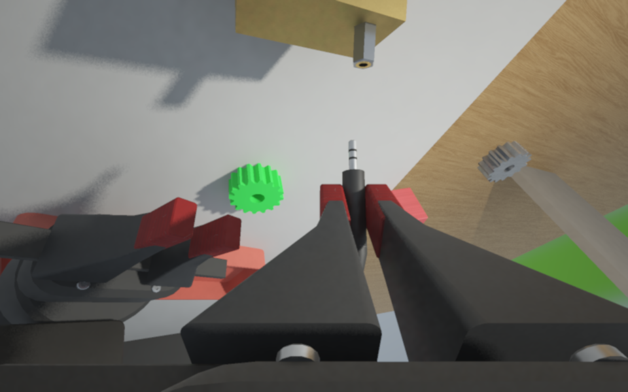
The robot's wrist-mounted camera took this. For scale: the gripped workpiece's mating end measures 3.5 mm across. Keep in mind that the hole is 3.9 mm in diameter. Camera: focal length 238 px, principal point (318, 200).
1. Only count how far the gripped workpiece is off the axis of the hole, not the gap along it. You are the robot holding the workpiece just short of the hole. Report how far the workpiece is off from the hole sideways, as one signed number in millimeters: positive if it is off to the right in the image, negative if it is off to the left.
-3 mm
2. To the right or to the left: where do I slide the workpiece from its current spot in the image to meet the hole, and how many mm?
To the right, 3 mm
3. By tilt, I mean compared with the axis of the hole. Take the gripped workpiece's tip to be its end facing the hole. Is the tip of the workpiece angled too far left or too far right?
Too far left
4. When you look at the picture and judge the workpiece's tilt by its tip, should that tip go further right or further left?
The tip should go further right.
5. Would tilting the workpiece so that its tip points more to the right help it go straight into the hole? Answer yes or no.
yes
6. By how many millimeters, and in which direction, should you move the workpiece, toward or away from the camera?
2 mm away from the camera
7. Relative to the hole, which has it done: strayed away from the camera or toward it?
toward
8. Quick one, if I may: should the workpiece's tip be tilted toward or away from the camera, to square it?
Toward
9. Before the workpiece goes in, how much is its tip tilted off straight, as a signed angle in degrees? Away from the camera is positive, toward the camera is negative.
+17°
